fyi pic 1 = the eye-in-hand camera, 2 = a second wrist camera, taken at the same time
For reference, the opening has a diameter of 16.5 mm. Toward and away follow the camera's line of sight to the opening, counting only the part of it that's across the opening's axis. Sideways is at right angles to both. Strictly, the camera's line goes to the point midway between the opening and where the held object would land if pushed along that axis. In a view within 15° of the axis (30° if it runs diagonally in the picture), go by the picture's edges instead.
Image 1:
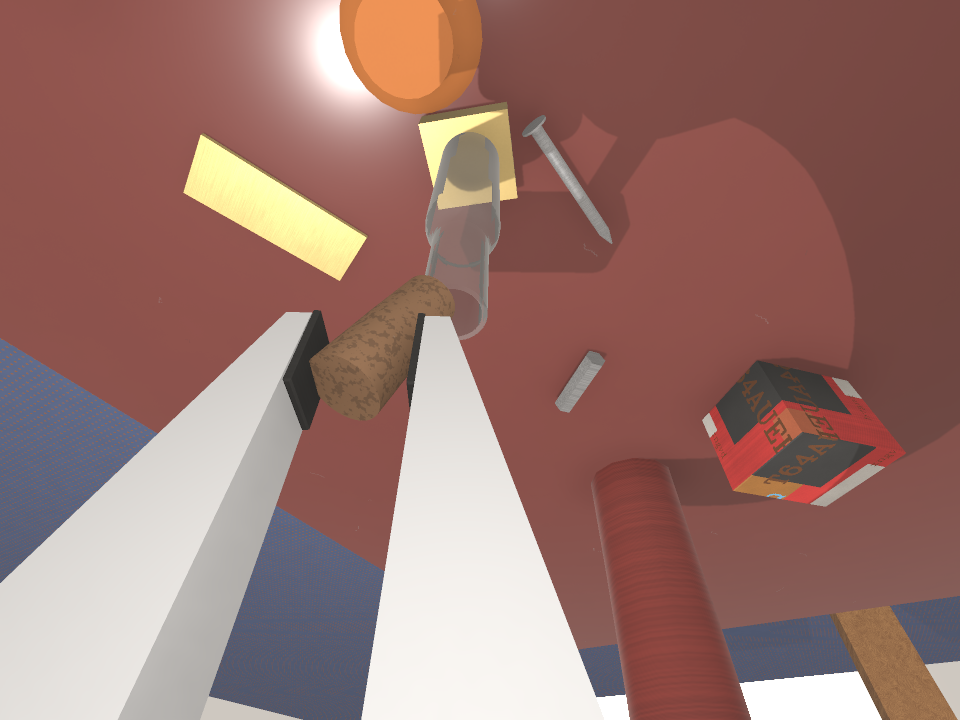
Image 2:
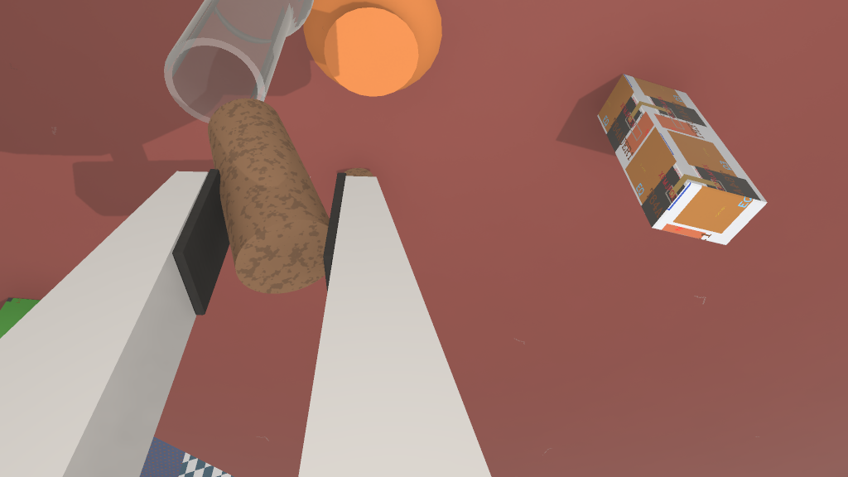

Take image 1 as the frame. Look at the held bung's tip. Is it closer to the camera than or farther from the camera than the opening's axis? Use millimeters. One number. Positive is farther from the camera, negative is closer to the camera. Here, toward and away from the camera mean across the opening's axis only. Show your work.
Image 1: tip at (429, 300), opening at (452, 313)
Image 2: tip at (245, 129), opening at (215, 84)
Let g be the gap along the axis, d the offset away from image 1's camera, and s the offset to the right in image 1
s ≈ -6.6 mm
In image 1 it looks -2.6 mm out along the axis: 0.6 g + 0.8 d + 0.03 s = -2.6
In image 2 it looks 5.3 mm out along the axis: 0.55 g - 0.76 d + 0.34 s = 5.3
Solving: g = 4.7 mm, d = -6.5 mm
=> -6.5
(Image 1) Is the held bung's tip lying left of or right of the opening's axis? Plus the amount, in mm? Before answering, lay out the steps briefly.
Tip at (429, 300), opening at (452, 313)
Gap along the axis ≈ 4.7 mm
Pushed straight in, it lands at (431, 290)
Its miss has a component of 24.3 px left
Scale that way ≈ 3.68 px/mm
Offset = 24.3 / 3.68 = 6.6 mm
=> Left, 6.6 mm
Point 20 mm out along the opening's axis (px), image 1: (446, 362)
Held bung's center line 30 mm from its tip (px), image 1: (363, 368)
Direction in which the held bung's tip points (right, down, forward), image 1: [0.38, -0.58, 0.73]
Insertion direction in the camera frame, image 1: [0.01, -0.68, 0.74]
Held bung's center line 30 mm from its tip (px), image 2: (279, 229)
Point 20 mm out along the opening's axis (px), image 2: (187, 141)
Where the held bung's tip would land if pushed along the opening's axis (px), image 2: (250, 117)
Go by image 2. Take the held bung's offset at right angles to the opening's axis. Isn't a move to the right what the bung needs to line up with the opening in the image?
No
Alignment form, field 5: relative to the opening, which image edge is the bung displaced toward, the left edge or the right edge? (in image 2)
Right edge
